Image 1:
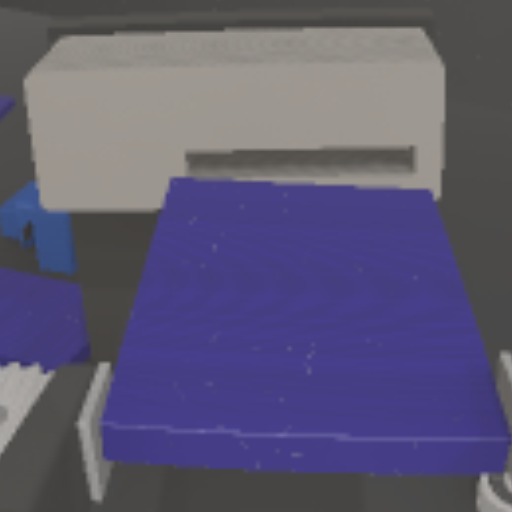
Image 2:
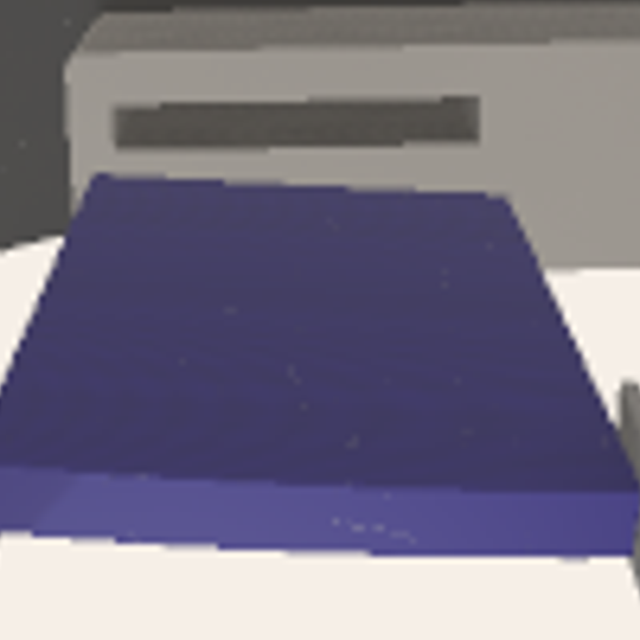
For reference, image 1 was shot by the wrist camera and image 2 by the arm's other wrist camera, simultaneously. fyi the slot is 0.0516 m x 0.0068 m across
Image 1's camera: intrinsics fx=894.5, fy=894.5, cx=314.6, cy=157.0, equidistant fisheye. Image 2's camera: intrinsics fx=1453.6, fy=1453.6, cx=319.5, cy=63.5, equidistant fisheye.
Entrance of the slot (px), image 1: [300, 163]
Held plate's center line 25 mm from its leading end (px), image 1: [302, 259]
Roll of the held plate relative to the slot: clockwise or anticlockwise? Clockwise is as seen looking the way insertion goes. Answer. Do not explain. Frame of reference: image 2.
Clockwise
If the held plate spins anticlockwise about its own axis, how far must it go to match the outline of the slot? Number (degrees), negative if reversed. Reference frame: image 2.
4
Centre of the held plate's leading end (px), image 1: [300, 197]
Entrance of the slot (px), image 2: [296, 124]
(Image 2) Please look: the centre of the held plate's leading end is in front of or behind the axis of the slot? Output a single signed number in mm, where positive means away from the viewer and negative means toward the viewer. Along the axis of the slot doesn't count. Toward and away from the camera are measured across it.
4
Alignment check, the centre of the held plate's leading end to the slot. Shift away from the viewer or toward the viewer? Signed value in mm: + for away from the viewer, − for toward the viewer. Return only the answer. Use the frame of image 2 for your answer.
-4
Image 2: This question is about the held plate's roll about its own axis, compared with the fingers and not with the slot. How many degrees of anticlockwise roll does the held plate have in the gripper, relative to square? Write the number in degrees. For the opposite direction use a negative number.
-4
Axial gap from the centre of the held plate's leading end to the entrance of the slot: 26 mm
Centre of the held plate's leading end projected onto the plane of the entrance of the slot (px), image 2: [297, 150]
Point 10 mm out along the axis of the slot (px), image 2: [296, 144]
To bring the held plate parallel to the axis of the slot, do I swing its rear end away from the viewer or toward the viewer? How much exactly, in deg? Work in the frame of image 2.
0°
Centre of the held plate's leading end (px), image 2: [298, 208]
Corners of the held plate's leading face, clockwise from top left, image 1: [171, 176], [431, 189], [427, 217], [171, 205]
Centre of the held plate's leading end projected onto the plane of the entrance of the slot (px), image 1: [299, 147]
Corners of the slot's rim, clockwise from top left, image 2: [111, 105], [479, 96], [479, 143], [113, 151]
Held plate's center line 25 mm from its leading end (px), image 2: [300, 281]
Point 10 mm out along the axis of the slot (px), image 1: [301, 181]
